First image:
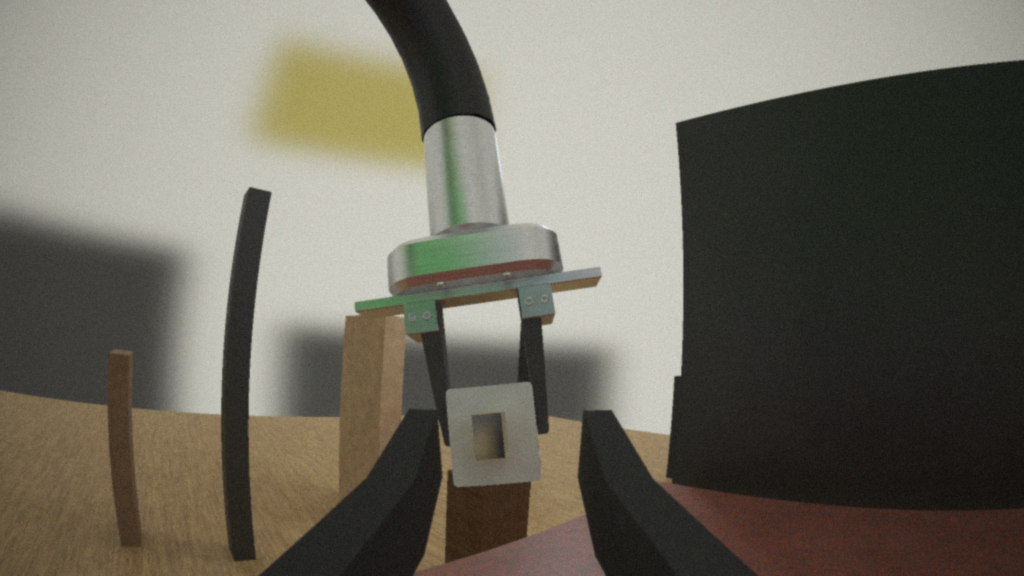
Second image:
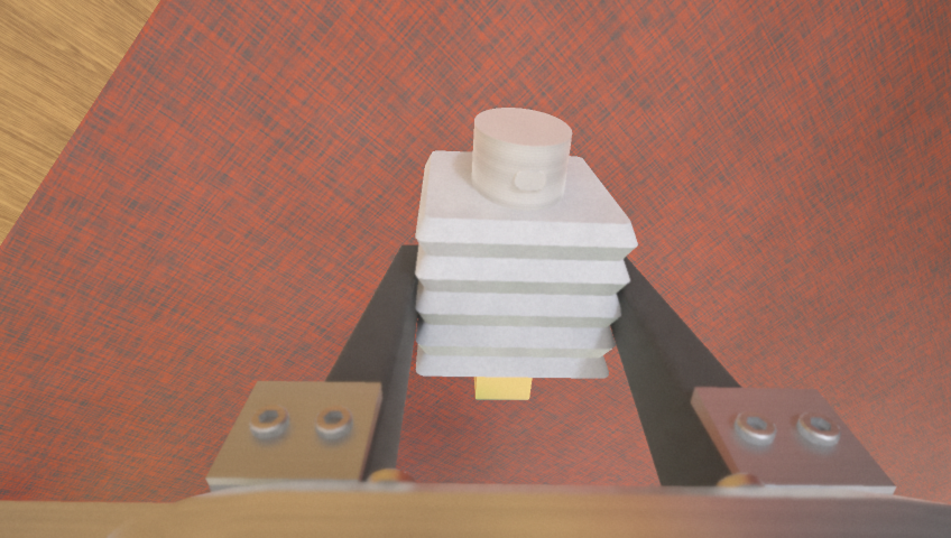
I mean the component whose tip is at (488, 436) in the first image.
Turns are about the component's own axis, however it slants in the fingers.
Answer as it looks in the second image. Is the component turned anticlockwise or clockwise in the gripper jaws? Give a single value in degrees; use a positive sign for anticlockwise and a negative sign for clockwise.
2
